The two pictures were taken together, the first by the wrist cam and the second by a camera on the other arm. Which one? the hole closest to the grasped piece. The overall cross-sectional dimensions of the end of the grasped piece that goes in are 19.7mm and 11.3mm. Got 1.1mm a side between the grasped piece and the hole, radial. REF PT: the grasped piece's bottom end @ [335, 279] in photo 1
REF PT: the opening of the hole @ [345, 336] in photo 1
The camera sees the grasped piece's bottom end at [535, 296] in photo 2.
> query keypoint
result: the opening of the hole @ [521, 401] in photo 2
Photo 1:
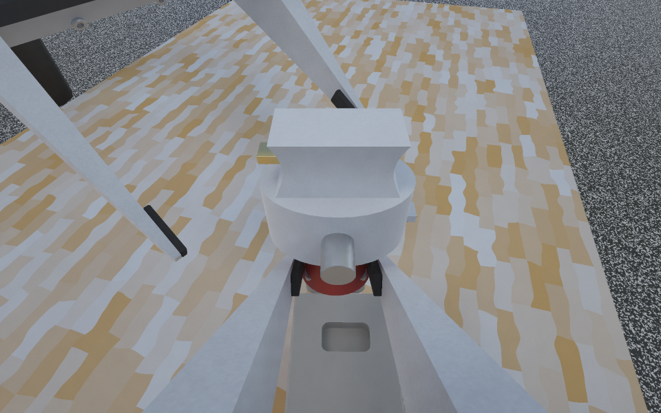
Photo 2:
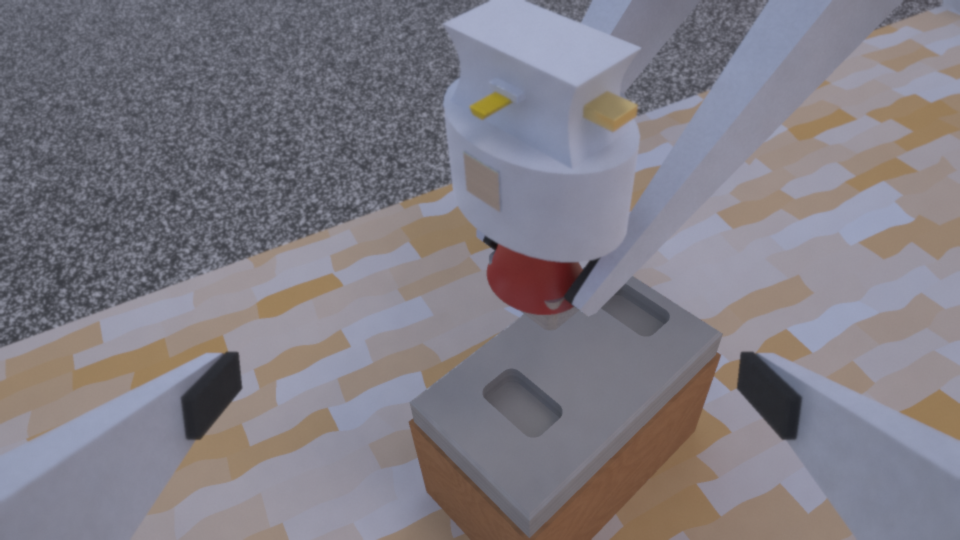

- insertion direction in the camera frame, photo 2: [0.06, 0.69, 0.73]
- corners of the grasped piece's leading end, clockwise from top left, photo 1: [308, 266], [361, 266], [363, 293], [307, 293]
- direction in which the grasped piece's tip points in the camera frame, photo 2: [0.06, 0.69, 0.73]
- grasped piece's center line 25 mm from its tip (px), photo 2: [536, 211]

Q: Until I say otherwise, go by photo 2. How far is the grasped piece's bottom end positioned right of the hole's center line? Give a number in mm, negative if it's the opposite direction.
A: 3.6

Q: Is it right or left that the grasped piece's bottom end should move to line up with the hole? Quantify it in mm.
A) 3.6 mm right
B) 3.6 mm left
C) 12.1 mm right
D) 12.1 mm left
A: B

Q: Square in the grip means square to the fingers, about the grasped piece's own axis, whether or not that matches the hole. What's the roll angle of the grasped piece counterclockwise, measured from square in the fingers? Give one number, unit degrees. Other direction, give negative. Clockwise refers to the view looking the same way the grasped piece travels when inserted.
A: 0
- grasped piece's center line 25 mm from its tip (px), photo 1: [336, 233]
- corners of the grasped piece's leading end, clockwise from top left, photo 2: [489, 287], [522, 263], [584, 306], [550, 334]

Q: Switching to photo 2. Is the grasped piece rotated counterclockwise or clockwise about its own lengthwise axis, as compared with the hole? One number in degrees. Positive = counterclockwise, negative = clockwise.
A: 0
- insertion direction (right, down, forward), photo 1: [0.00, 0.68, 0.74]
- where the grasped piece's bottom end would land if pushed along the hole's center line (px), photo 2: [535, 413]
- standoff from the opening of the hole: 48.3 mm
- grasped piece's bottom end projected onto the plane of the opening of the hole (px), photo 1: [334, 336]

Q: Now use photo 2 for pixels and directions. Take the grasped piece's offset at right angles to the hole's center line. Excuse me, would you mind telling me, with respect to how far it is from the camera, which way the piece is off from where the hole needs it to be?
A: Too near the camera
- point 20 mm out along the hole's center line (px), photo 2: [521, 358]
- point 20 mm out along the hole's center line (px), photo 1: [347, 316]
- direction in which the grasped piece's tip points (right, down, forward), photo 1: [0.00, 0.68, 0.74]
